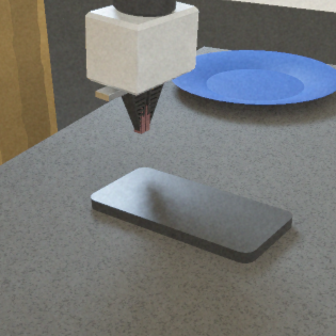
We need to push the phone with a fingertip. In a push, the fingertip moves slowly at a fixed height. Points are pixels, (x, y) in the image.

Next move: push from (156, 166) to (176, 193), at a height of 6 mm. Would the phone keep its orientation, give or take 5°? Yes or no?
No
